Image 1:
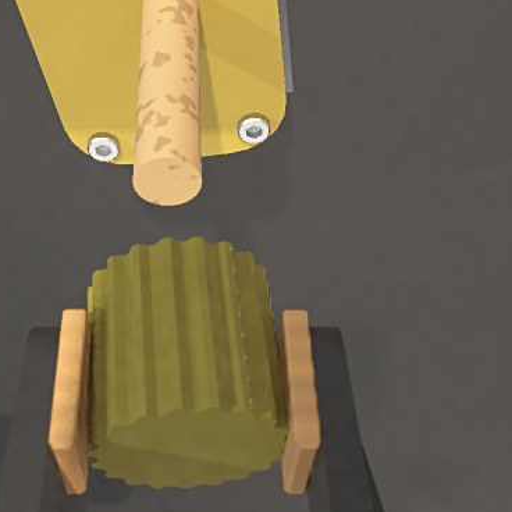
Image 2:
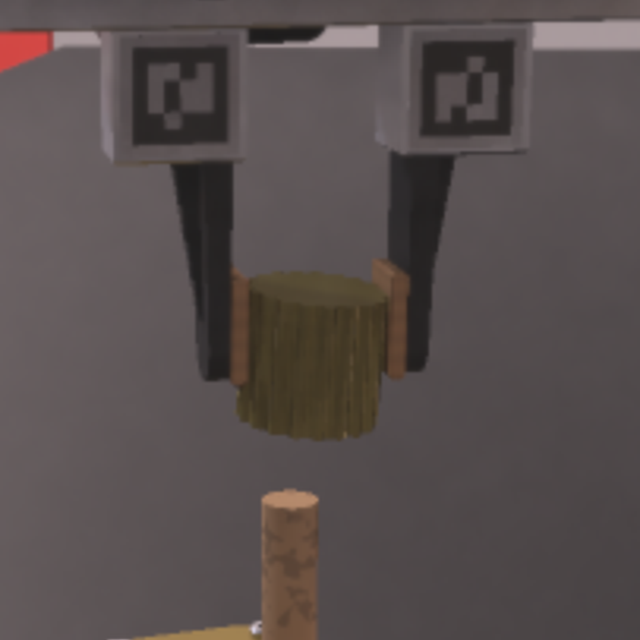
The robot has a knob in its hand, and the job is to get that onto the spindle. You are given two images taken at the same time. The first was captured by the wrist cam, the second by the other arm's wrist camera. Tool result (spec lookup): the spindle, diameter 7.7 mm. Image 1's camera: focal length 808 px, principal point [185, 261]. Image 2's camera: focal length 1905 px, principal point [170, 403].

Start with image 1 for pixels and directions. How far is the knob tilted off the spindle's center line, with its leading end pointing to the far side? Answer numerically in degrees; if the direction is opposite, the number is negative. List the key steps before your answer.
Leading end at [178, 291]
10 mm back along its center line: [185, 375]
If it were straight, that would be at [178, 373]
The difference has a component of 2.6 px to the far side
At about 5.2 px/mm, that's 2.6 / 5.2 = 0.5 mm
Its back end leans asin(0.5 / 10) = 3° that way, so its leading end points to the near side
Answer: -3
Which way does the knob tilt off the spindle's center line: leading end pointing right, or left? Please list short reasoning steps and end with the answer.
Leading end at [178, 291]
10 mm back along its center line: [185, 375]
If it were straight, that would be at [178, 373]
The difference has a component of 7.1 px right
At about 10.18 px/mm, that's 7.1 / 10.18 = 0.7 mm
Its back end leans asin(0.7 / 10) = 4° that way, so its leading end points left
Answer: Left
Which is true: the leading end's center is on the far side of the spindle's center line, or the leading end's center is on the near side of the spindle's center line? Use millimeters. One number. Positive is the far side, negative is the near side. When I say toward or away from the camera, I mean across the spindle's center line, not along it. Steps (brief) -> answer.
Image 1: leading end at [178, 291], spindle at [167, 182]
Image 2: leading end at [305, 417], spindle at [290, 499]
Let g be the gap along the axis, d the offset away from image 1's camera, and s the offset to the right in image 1
s ≈ 1.4 mm
In image 1 it looks 11.4 mm out along the axis: 0.72 g + 0.69 d - 0.01 s = 11.4
In image 2 it looks 11.0 mm out along the axis: 0.95 g - 0.31 d + 0.06 s = 11.0
Solving: g = 12.6 mm, d = 3.4 mm
Answer: 3.4
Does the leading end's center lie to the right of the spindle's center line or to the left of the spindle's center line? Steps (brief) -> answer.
Leading end at [178, 291], spindle at [167, 182]
Gap along the axis ≈ 12.6 mm
Pushed straight on, it lands at [179, 202]
Its miss has a component of 12.1 px right
Scale that way ≈ 8.8 px/mm
Offset = 12.1 / 8.8 = 1.4 mm
Answer: Right
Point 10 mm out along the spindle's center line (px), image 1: [165, 251]
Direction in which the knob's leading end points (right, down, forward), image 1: [-0.07, -0.81, 0.58]
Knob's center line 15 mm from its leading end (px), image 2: [316, 310]
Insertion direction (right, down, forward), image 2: [0.01, 0.96, 0.27]
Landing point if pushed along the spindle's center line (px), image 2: [304, 506]
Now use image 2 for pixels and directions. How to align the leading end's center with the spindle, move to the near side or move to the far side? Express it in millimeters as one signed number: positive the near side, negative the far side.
-3.0
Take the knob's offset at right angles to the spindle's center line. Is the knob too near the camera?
Yes
